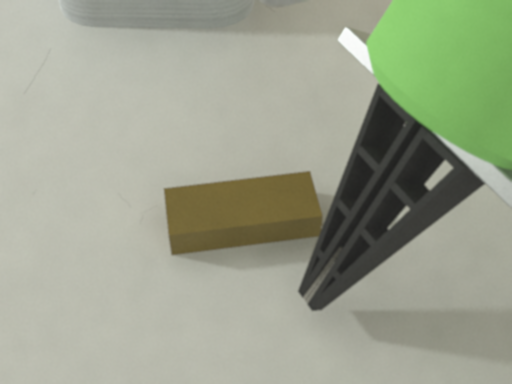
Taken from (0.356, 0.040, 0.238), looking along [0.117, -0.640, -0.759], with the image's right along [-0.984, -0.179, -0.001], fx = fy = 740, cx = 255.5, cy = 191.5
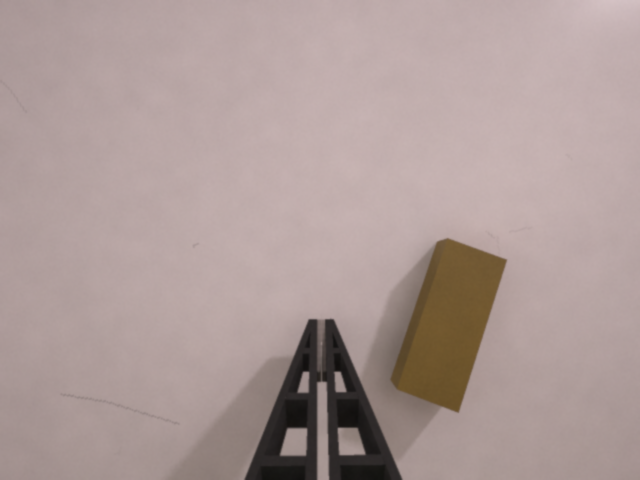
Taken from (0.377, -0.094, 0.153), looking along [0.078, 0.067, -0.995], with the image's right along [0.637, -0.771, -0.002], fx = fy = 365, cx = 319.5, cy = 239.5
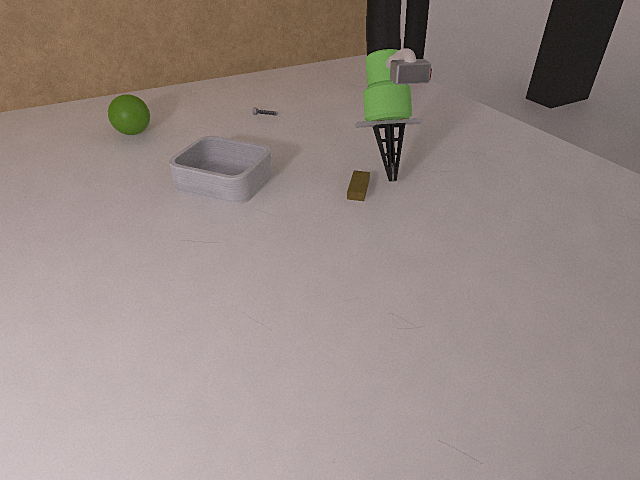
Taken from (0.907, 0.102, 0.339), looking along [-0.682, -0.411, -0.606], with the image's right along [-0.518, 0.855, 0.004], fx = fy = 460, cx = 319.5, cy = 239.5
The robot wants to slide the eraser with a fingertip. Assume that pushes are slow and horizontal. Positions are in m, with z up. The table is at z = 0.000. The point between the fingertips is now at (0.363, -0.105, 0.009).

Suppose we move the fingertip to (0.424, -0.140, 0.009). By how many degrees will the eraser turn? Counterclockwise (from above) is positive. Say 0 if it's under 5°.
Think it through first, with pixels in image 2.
The push goes from (321, 324) to (486, 260).
In image 2, it goes mostly right.
The center of mass is at (447, 321).
The push's line passes above the center of mass.
Pushing right, above the center of mass, turns it clockwise.
Answer: -34

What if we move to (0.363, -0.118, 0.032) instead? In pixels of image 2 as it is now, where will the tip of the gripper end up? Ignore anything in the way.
(350, 357)
